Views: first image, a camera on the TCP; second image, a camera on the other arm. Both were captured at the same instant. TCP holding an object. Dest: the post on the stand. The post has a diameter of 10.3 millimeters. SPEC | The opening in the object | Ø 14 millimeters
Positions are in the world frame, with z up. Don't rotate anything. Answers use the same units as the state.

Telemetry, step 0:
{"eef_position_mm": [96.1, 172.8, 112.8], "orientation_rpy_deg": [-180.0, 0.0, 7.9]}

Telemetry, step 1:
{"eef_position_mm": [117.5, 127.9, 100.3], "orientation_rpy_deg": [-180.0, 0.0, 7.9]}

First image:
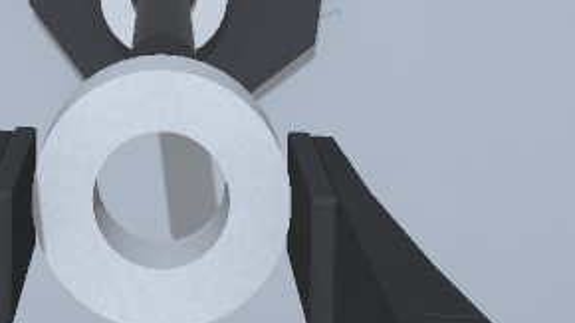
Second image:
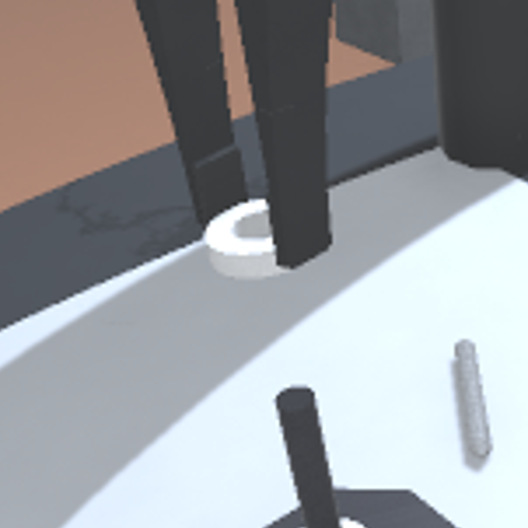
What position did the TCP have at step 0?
[96.1, 172.8, 112.8]
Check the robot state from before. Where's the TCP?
[117.5, 127.9, 100.3]
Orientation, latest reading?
[-180.0, 0.0, 7.9]
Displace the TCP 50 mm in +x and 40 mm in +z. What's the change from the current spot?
[50.0, 0.0, 40.0]
